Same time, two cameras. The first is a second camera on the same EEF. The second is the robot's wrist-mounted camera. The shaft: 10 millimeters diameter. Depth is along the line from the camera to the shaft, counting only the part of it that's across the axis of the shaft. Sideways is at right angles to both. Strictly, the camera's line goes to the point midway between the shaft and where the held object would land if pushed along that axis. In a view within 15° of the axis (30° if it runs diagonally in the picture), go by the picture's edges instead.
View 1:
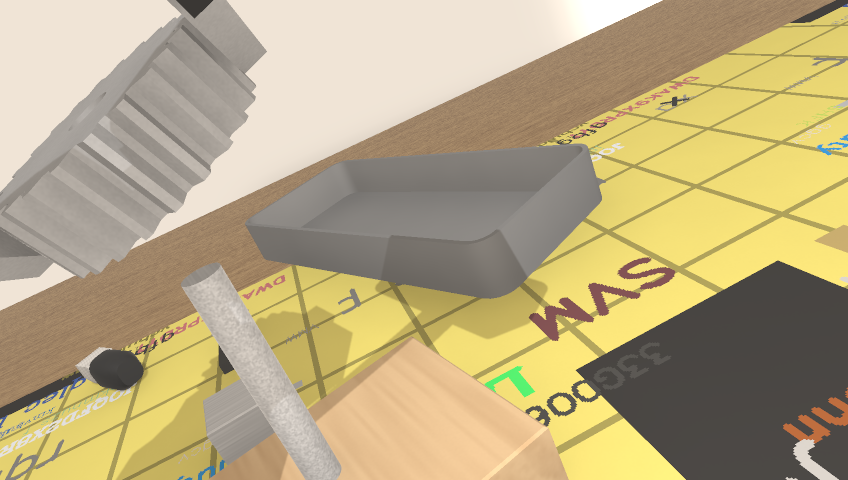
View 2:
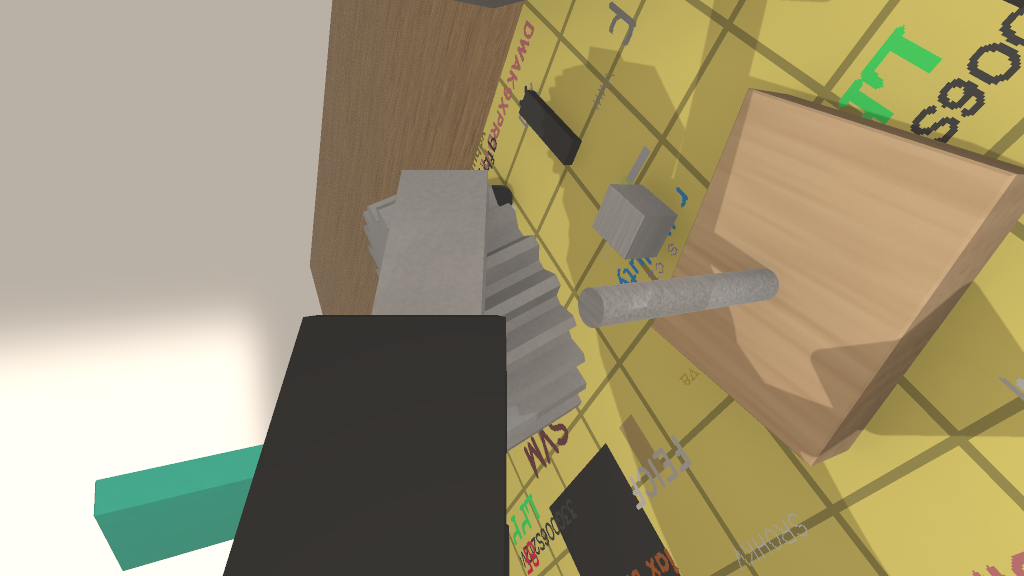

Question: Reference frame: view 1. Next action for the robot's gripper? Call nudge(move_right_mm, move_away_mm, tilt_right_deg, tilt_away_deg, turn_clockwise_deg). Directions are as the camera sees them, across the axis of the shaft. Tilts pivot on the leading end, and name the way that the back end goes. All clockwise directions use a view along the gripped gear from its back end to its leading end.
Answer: nudge(-4.8, -2.4, 21, 6, 0)
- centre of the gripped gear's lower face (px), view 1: x=163, y=171
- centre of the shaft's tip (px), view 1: x=200, y=274
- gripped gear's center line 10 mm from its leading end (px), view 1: x=125, y=141
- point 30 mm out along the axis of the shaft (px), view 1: x=129, y=160
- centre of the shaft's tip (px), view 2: x=590, y=307
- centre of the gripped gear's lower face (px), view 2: x=503, y=295
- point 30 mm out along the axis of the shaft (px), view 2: x=481, y=322
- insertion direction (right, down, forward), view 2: [0.86, -0.09, 0.50]
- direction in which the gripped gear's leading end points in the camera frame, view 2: [0.83, -0.43, 0.35]
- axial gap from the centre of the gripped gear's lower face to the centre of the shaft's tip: 24 mm
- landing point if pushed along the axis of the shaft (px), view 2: x=590, y=286
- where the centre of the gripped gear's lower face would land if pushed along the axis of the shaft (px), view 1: x=217, y=261
